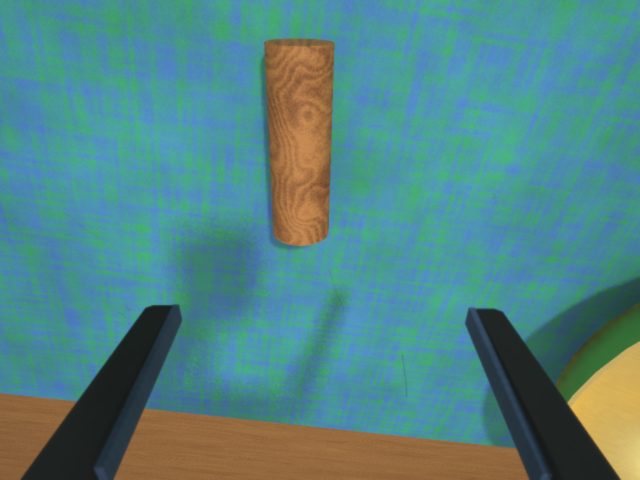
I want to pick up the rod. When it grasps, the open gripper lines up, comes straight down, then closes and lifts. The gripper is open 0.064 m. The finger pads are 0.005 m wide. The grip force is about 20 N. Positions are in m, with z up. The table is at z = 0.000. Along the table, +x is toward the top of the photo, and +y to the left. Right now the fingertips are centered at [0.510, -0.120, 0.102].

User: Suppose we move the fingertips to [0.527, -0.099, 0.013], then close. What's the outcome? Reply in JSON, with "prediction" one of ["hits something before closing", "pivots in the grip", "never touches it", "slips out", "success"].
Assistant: {"prediction": "success"}

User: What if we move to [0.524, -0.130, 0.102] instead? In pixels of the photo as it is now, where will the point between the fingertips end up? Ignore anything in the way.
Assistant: [374, 261]

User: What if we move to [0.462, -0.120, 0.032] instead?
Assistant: [323, 291]

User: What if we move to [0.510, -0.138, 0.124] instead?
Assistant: [422, 397]
